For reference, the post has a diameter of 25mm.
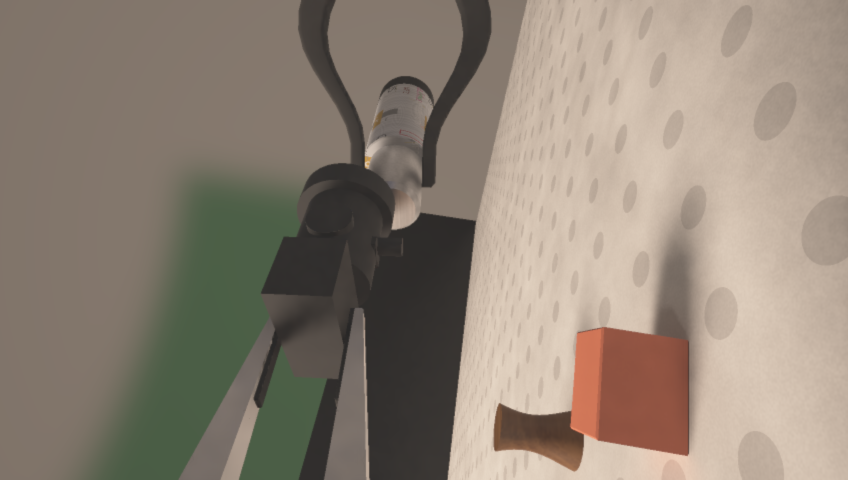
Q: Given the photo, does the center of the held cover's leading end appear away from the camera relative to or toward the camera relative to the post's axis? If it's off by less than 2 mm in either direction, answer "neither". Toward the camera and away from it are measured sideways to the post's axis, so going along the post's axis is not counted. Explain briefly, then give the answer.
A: Leading end at (349, 200), post at (390, 209)
Gap along the axis ≈ 5.2 mm
Pushed straight on, it lands at (351, 193)
Its miss has a component of 7.4 px toward the camera
Scale that way ≈ 1.97 px/mm
Offset = 7.4 / 1.97 = 3.8 mm
Answer: toward
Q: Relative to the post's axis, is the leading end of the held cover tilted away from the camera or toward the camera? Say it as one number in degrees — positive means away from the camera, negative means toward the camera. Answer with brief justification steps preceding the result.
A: Leading end at (349, 200)
50 mm back along its center line: (321, 303)
If it were straight, that would be at (323, 298)
The difference has a component of 5.0 px away from the camera
At about 2.08 px/mm, that's 5.0 / 2.08 = 2.4 mm
Its rear end leans asin(2.4 / 50) = 3° that way, so its leading end points toward the camera
Answer: -3
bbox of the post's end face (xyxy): [364, 188, 415, 228]
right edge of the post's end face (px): (414, 214)
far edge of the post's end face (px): (385, 228)
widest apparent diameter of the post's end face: 51 px
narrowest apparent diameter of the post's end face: 40 px
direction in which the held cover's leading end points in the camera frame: [0.05, -0.69, 0.72]
